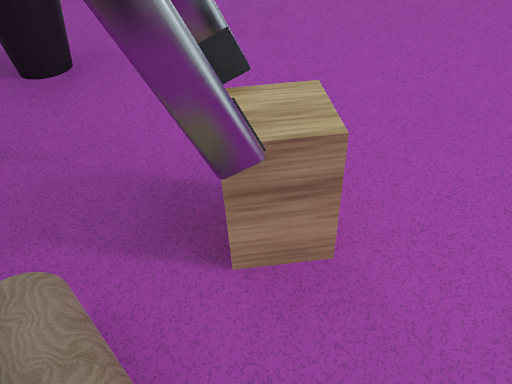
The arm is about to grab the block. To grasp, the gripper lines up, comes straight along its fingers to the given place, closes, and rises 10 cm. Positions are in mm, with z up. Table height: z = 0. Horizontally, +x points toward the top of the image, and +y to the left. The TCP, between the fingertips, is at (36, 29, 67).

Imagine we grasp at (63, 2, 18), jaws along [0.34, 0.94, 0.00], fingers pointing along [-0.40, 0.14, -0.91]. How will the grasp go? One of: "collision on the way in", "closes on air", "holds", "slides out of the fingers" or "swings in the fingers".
slides out of the fingers
